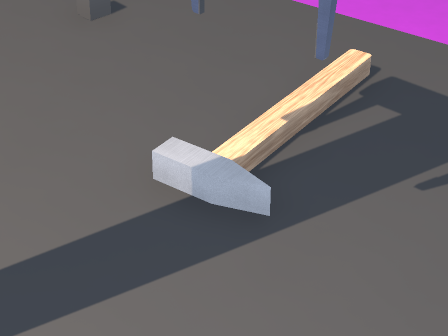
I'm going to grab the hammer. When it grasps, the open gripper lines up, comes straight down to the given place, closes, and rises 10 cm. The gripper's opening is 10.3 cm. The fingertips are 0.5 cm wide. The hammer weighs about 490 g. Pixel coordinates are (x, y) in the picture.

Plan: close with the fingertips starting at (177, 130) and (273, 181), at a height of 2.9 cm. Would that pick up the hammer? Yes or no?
No
